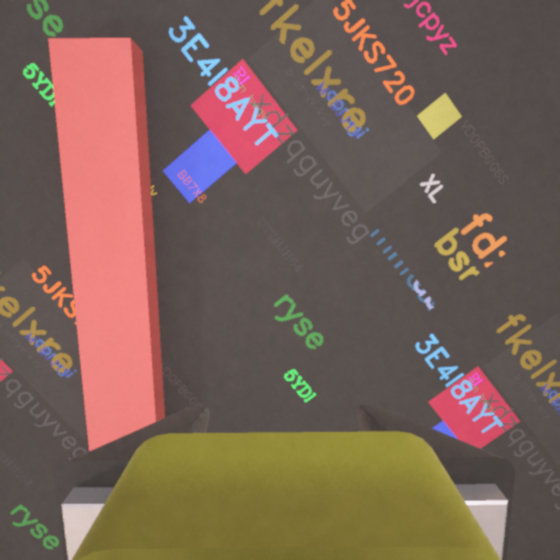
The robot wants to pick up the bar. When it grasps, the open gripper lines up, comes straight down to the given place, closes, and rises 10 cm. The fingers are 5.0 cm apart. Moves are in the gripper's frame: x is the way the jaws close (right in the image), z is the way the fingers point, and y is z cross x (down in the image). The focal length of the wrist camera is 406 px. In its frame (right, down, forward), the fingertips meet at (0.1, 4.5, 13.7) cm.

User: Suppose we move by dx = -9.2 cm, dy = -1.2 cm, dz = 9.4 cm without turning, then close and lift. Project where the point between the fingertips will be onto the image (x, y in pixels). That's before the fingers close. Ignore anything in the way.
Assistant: (118, 309)

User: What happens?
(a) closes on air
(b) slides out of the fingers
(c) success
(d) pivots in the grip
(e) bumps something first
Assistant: c

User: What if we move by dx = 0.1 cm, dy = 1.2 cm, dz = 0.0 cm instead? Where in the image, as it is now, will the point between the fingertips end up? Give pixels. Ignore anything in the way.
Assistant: (285, 446)

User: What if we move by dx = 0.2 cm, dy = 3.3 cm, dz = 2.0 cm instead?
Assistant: (288, 463)
